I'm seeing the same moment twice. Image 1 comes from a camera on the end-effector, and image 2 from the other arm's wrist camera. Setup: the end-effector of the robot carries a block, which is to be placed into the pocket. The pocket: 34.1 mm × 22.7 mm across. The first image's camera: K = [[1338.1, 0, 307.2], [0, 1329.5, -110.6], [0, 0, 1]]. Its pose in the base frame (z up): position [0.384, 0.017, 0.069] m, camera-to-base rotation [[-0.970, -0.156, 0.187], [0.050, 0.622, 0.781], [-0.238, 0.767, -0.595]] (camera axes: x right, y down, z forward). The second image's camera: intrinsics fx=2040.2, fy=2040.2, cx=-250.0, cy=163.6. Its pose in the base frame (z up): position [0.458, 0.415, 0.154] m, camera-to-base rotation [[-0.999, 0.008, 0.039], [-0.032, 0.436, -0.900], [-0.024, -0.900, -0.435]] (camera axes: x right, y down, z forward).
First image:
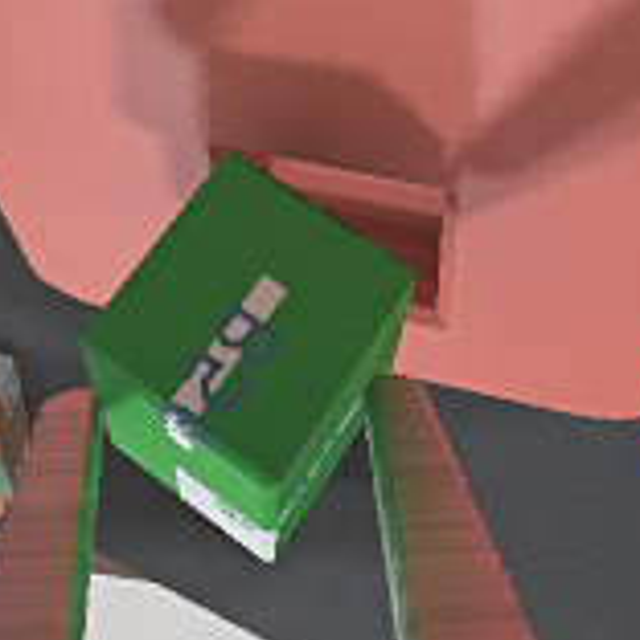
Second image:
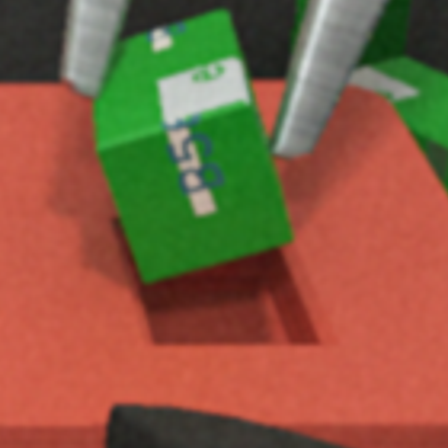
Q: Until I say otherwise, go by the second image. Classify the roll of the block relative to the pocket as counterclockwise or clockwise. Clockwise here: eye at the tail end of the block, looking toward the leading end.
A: Clockwise
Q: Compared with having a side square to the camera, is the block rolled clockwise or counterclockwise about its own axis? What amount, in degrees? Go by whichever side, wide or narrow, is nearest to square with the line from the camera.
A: Clockwise, 4°
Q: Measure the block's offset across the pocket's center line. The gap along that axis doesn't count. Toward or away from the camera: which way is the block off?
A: Away from the camera
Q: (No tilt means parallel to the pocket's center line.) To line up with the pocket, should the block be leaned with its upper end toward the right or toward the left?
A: Its upper end should be leaned toward the right.
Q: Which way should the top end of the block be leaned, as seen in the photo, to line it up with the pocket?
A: Right
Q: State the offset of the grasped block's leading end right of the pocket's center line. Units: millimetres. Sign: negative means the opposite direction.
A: -1.9
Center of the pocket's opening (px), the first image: [336, 244]
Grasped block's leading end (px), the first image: [318, 269]
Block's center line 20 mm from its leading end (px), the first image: [200, 434]
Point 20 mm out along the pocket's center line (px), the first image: [292, 425]
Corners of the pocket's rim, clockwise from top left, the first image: [222, 153], [442, 197], [434, 323], [250, 283]
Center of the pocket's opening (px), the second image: [218, 277]
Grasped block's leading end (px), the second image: [210, 211]
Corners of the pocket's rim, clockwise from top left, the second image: [122, 223], [274, 222], [324, 338], [155, 339]
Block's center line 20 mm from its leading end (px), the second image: [169, 93]
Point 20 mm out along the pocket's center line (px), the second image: [229, 151]
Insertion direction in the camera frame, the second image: [0.02, 0.90, 0.43]
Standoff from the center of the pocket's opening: 6.5 mm
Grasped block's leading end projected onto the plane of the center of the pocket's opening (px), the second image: [207, 250]
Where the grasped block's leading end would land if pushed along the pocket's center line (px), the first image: [332, 212]
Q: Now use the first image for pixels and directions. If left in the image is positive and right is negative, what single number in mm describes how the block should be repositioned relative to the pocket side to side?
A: -1.3 mm
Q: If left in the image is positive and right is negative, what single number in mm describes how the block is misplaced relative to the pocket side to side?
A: +1.3 mm
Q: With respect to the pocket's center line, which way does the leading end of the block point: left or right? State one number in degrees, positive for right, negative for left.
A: 21
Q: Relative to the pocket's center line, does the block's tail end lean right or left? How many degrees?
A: Left, 21°
